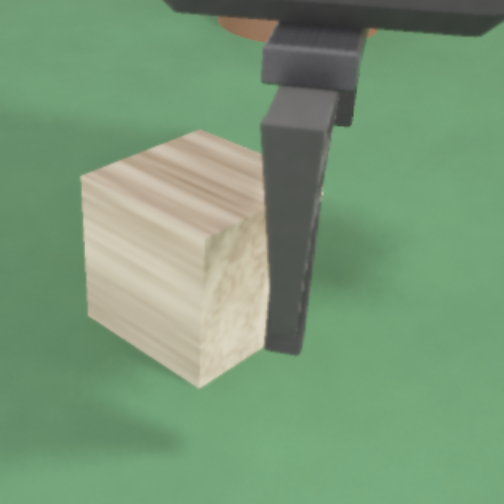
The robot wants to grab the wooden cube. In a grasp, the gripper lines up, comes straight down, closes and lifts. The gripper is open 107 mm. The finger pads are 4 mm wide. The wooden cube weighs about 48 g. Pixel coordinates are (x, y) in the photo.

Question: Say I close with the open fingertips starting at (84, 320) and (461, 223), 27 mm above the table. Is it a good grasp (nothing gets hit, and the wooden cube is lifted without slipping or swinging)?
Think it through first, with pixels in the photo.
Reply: Way in: clear.
The fingers overlap it by 16 mm from their tips.
They meet a corner or a slope.
That's too steep for friction to hold.
Answer: No.
